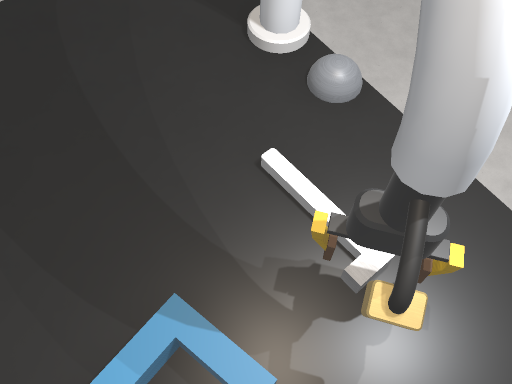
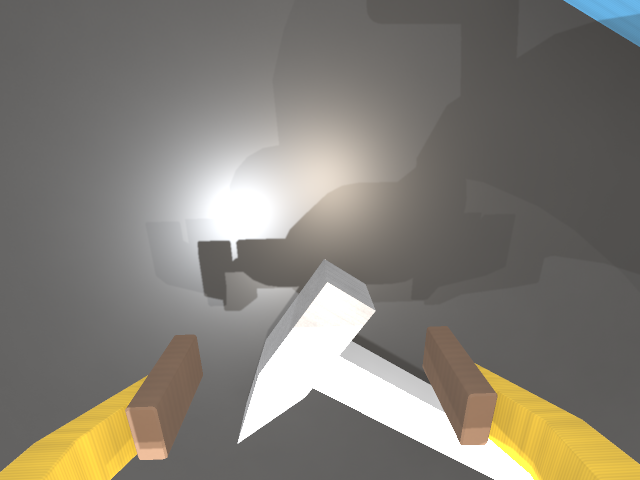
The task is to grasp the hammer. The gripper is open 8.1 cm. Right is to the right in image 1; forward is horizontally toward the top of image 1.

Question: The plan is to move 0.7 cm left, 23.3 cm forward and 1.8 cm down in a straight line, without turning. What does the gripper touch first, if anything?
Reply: Nothing
